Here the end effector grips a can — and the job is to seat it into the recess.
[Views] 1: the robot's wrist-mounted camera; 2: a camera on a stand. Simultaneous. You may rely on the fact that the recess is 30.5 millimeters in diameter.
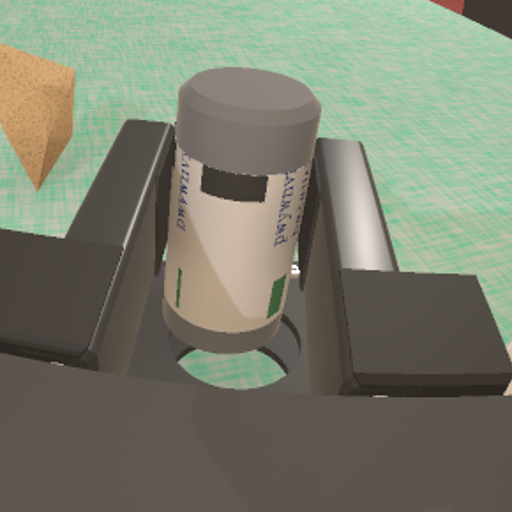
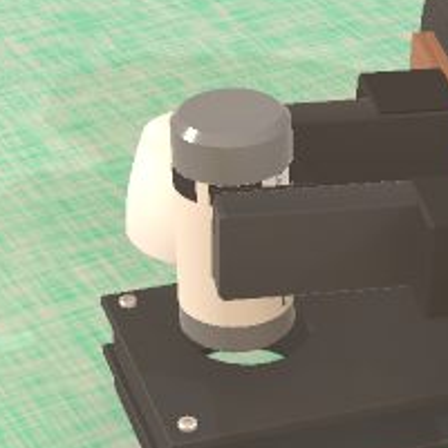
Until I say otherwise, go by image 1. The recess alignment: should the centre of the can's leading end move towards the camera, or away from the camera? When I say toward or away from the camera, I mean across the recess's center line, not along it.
towards

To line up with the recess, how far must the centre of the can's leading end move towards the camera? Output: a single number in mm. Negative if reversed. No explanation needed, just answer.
+2.8

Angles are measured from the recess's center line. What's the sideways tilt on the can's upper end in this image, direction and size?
Right, 2°

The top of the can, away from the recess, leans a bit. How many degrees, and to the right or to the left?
2° to the right

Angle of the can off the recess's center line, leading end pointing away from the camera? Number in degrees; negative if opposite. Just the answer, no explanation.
-2

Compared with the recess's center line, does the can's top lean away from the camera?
yes

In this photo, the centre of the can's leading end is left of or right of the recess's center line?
left

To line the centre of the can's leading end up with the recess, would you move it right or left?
right
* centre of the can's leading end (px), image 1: (221, 319)
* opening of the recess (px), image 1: (235, 339)
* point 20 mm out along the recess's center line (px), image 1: (243, 273)
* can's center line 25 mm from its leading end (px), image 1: (233, 230)
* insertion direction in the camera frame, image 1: [-0.08, 0.92, 0.39]
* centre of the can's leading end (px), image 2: (237, 325)
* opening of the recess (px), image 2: (246, 326)
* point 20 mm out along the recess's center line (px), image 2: (247, 256)
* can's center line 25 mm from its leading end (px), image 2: (234, 234)
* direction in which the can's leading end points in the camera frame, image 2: [0.04, 0.85, 0.52]
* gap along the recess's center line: 3.3 mm
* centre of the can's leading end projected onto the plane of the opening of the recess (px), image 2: (237, 336)
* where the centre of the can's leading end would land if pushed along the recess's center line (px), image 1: (220, 329)

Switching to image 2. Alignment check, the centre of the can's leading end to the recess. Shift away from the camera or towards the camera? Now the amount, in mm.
4.2 mm away

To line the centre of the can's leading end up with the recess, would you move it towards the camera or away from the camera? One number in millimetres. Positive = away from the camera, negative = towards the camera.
+4.2
